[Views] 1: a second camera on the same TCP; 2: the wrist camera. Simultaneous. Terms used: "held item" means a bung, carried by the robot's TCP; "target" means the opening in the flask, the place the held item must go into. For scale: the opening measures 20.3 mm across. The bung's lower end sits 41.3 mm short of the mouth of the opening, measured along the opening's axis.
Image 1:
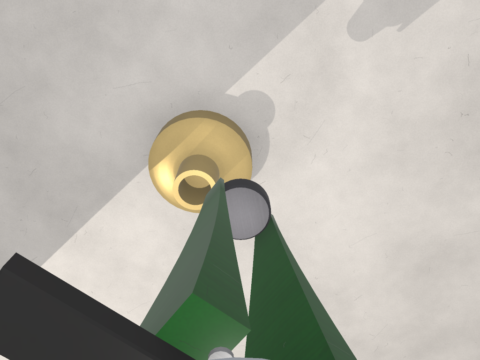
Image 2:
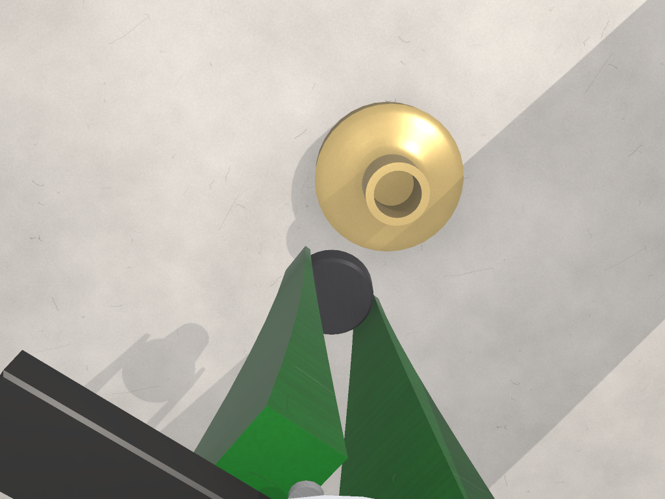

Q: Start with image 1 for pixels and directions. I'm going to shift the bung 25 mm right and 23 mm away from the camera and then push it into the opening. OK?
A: No. That move goes the wrong way. Tilt the bung's back end 4° away from the camera, pivoting on its leading end. Shift the bung 25 mm left and 23 mm away from the camera. Then guide it straight in.
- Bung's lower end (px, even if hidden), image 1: (240, 192)
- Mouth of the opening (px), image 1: (194, 190)
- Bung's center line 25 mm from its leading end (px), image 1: (240, 213)
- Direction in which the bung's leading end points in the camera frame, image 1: [0.00, -0.35, 0.94]
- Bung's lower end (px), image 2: (331, 268)
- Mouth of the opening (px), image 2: (397, 194)
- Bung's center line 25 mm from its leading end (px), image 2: (331, 298)
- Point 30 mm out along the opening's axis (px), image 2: (407, 210)
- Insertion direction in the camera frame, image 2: [-0.01, -0.28, 0.96]
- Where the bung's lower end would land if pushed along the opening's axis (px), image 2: (330, 238)
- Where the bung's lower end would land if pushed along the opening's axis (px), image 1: (241, 161)
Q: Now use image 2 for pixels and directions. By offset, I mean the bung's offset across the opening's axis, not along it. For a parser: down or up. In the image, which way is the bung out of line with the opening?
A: down
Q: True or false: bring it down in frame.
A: False
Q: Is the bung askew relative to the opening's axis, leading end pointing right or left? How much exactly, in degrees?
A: Right, 1°
